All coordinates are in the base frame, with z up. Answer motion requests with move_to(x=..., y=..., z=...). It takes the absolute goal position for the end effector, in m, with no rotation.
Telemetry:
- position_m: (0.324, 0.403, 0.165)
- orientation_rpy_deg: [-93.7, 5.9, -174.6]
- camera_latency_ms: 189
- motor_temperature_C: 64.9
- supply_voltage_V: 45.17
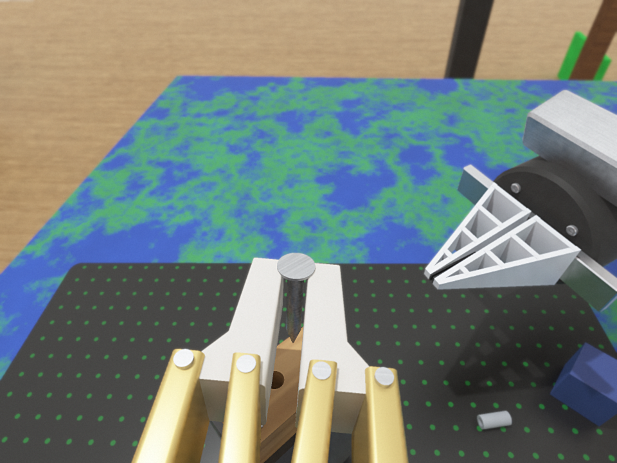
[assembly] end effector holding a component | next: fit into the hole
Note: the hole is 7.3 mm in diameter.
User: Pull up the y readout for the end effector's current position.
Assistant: 0.403
